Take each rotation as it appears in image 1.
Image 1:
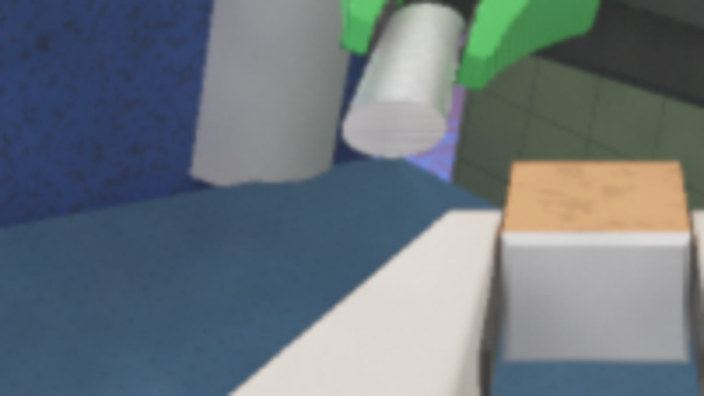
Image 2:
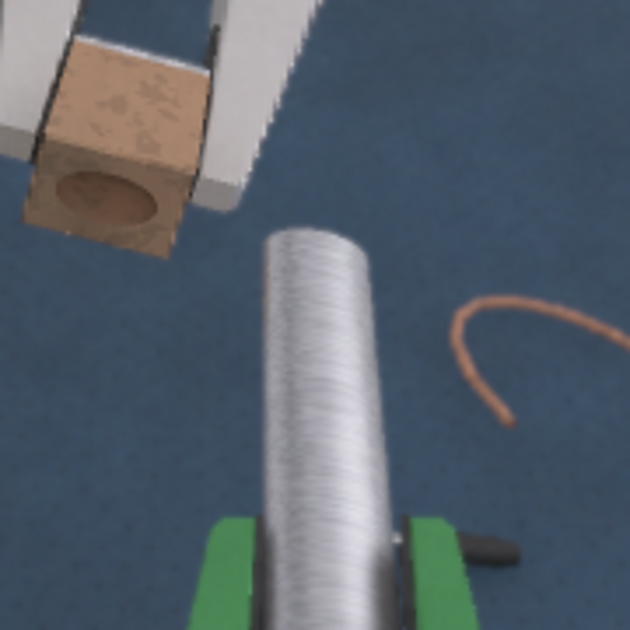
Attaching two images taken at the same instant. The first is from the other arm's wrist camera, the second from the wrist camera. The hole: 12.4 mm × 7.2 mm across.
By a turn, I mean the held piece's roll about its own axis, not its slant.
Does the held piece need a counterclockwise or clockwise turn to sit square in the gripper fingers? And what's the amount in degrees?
20 degrees clockwise
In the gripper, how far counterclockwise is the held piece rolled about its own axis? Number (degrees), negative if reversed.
20
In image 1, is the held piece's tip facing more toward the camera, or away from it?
Toward
